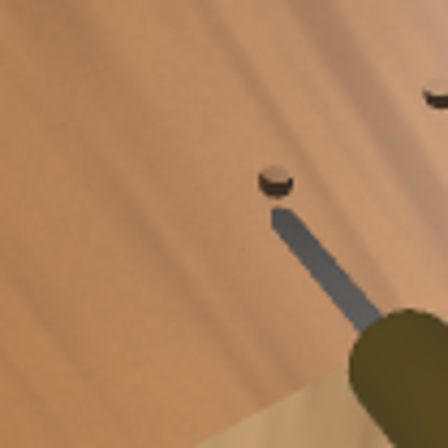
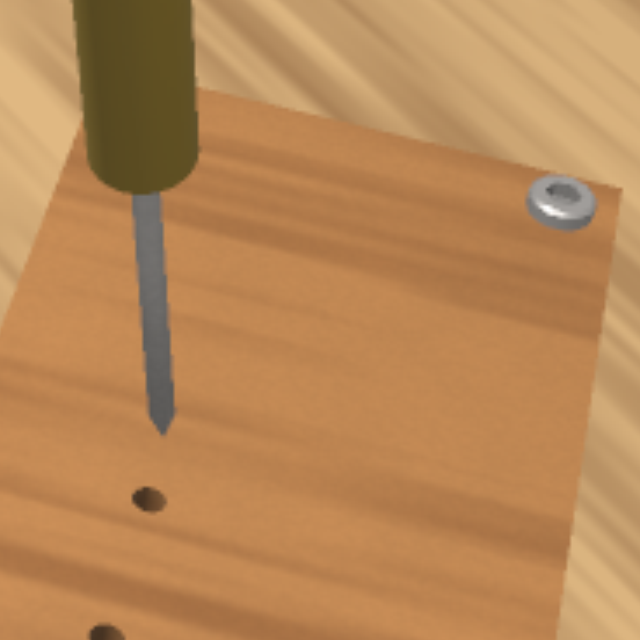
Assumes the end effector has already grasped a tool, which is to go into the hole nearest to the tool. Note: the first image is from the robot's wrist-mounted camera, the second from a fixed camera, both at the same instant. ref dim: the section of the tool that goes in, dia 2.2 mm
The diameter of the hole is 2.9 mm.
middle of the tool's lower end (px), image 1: [273, 209]
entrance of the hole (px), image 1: [275, 182]
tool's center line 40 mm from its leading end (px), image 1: [416, 378]
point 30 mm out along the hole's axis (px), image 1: [260, 301]
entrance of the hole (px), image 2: [149, 499]
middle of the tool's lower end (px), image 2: [163, 434]
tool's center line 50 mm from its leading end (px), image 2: [134, 38]
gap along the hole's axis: 8.1 mm
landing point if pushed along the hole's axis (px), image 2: [149, 502]
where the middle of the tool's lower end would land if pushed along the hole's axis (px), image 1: [277, 180]

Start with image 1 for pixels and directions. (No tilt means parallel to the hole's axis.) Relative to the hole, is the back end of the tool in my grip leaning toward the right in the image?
Yes

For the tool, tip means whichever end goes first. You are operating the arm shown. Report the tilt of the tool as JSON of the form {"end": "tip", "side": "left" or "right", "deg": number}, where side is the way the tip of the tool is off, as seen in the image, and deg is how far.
{"end": "tip", "side": "left", "deg": 16}

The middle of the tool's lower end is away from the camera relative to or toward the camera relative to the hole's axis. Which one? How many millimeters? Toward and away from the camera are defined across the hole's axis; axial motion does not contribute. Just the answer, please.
toward, 0.2 mm
